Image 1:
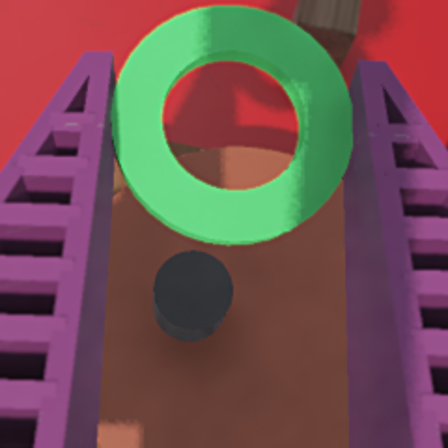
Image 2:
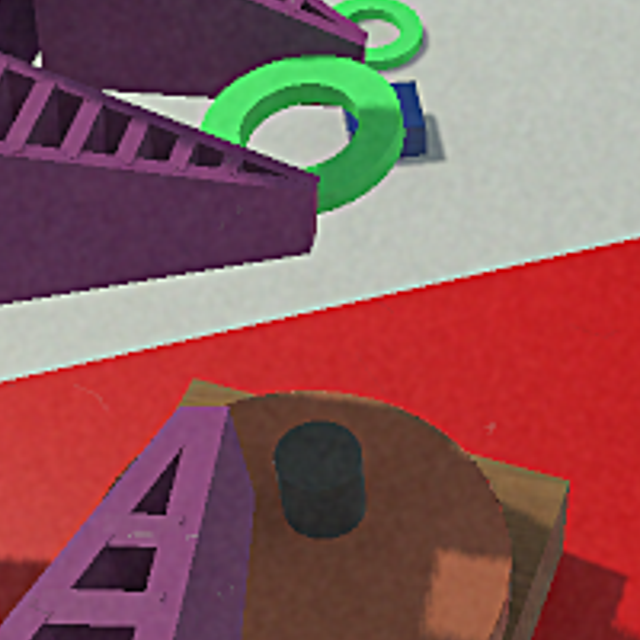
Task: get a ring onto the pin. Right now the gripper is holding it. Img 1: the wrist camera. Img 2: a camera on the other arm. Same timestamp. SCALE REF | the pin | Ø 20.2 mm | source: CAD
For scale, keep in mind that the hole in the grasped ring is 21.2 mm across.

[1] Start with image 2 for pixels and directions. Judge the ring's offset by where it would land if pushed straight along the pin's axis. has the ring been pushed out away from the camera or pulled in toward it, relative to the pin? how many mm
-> pulled in toward the camera, 2.0 mm
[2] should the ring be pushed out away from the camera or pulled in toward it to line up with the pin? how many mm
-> pushed out away from the camera, 2.0 mm
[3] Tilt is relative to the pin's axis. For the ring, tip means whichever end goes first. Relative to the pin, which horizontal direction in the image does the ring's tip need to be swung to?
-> Left
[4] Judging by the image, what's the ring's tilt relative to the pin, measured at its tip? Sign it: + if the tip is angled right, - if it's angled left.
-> 8°
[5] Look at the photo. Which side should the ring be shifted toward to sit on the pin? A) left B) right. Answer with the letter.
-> A
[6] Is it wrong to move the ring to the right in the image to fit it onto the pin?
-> Yes
